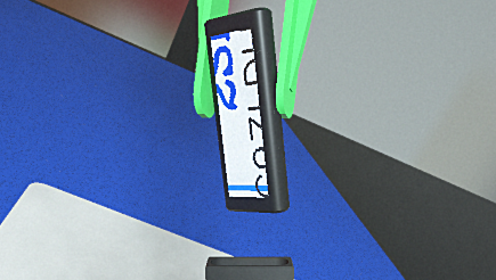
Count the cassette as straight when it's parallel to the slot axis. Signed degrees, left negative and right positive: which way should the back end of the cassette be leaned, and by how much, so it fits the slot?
+6°

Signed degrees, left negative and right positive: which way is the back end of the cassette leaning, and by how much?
-6°

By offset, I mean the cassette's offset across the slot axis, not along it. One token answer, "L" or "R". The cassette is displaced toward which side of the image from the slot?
R
